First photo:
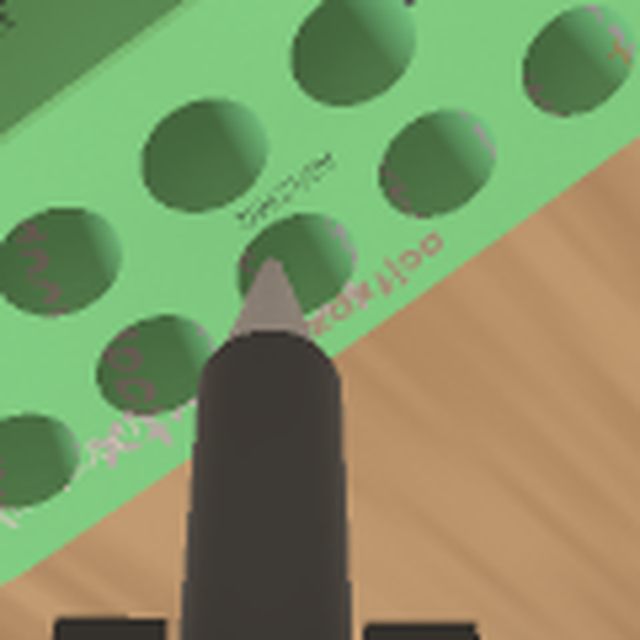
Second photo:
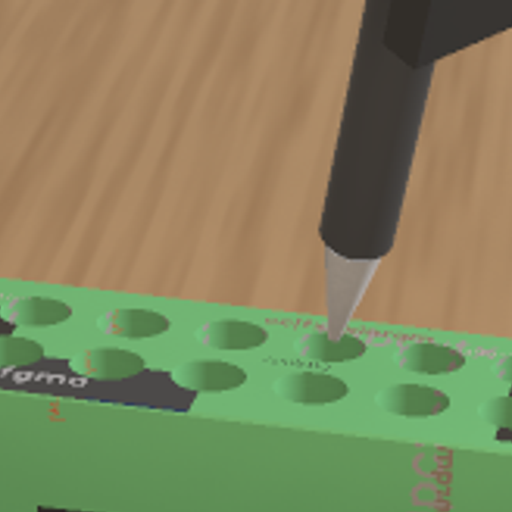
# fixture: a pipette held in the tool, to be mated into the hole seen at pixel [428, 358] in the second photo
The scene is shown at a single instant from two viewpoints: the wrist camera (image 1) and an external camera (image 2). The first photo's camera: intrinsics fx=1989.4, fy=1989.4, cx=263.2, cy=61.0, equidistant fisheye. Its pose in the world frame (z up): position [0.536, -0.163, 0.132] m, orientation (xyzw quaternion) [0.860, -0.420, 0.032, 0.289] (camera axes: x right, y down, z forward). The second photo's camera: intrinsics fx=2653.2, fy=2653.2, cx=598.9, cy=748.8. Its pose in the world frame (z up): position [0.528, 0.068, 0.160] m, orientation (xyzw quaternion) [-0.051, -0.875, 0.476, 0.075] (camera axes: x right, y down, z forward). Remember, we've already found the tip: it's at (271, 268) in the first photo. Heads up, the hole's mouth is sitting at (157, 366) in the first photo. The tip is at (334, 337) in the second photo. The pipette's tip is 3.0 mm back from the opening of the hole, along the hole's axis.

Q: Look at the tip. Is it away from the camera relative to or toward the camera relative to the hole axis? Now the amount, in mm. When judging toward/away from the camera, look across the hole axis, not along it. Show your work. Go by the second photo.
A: The second photo: tip at (334, 337), hole at (428, 358)
The first photo: tip at (271, 268), hole at (157, 366)
Let g be the gap along the axis, d the offset away from the second photo's camera, and s the offset to the right in the second photo
s ≈ -12.2 mm
In the second photo it looks 1.9 mm out along the axis: 0.91 g + 0.41 d + 0.01 s = 1.9
In the first photo it looks 10.3 mm across the axis (right is positive): 0.42 d - 0.91 s = 10.3
Solving: g = 3.1 mm, d = -1.9 mm
So: 1.9 mm toward

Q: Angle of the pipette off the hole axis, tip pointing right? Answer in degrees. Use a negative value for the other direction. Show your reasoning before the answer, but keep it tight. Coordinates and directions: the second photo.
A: Tip at (334, 337)
30 mm back along its center line: (374, 150)
If it were straight, that would be at (341, 109)
The difference has a component of 36.0 px right
At about 8.37 px/mm, that's 36.0 / 8.37 = 4.3 mm
Its rear end leans asin(4.3 / 30) = 8° that way, so its tip points left
So: -8

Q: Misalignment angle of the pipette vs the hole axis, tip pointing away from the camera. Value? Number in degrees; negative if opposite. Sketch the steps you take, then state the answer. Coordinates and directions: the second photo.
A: If it were straight, the pipette would be seen about 66° from end-on
It's seen about 49° from end-on
Its rear end leans 66 - 49 = 17° toward the camera, so its tip points away from the camera
So: 17
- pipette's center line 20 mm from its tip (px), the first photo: (269, 417)
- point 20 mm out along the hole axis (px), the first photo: (233, 541)
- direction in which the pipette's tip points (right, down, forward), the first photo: [0.01, -0.37, 0.93]
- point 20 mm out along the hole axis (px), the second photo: (436, 211)
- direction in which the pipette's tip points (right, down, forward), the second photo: [-0.24, 0.63, 0.74]
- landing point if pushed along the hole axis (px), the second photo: (333, 359)
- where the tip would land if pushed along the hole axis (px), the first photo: (259, 246)

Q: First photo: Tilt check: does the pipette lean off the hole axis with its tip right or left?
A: right

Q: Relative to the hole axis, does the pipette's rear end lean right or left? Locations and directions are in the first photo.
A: left
